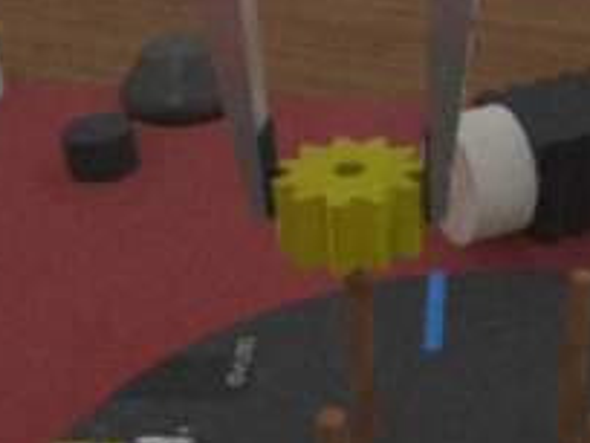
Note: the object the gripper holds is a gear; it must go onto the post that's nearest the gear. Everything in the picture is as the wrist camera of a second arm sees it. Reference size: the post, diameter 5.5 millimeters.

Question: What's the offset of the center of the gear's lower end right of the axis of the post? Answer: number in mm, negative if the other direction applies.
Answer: -0.1
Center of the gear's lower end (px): (353, 236)
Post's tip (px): (357, 274)
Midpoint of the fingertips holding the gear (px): (351, 211)
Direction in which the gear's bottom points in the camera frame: [0.07, 0.82, 0.57]
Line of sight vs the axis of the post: 58°
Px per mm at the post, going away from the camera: 2.5
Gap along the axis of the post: 8.4 mm
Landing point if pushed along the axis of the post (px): (356, 271)
